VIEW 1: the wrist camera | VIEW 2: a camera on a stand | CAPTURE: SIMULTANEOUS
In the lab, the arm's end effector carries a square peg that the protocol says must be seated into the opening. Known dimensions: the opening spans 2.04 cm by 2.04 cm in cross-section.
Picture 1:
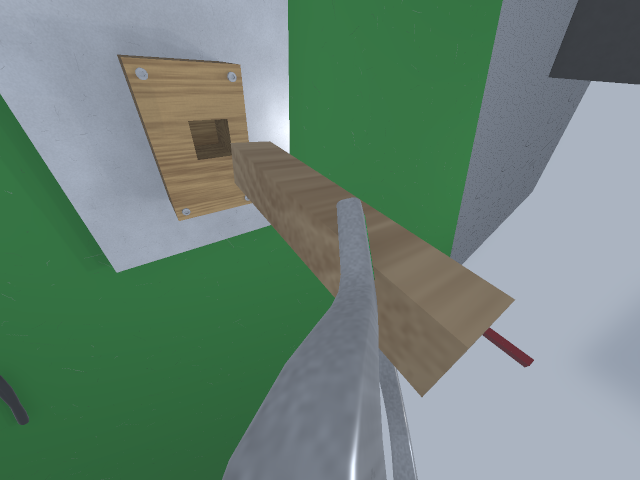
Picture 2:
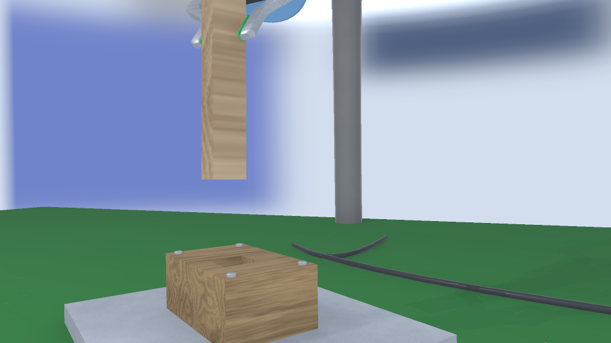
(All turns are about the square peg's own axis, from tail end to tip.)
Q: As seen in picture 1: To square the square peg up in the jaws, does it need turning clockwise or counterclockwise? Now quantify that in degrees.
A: 30 deg counterclockwise
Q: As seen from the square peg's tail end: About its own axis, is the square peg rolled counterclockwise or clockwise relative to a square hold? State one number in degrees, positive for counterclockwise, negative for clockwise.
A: -30
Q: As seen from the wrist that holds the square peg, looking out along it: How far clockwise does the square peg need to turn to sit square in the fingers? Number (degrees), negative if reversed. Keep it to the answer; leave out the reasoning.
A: -30
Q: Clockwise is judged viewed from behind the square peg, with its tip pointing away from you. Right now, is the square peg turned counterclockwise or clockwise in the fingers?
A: Clockwise
